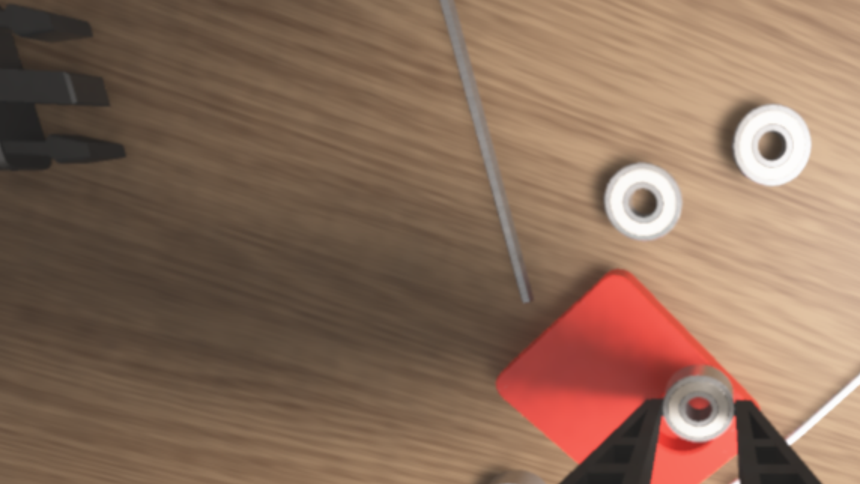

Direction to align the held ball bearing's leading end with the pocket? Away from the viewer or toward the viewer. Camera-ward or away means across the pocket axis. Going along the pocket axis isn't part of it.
Away

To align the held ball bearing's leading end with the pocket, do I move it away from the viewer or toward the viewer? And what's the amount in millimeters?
Away, 9 mm

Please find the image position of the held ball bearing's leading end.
(699, 396)

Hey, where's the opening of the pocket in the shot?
(682, 422)

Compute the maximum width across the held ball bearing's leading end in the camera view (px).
69 px

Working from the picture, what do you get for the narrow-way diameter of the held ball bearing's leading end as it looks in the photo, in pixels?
63 px

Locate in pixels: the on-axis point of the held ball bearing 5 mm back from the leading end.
(698, 405)

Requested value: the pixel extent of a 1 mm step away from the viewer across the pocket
3.2

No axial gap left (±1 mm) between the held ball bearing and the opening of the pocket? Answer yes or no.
Yes

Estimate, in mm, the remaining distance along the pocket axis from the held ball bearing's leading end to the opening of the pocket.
1 mm

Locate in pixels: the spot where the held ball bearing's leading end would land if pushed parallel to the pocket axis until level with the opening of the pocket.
(699, 395)

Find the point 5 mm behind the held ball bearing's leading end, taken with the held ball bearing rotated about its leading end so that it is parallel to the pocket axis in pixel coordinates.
(699, 405)
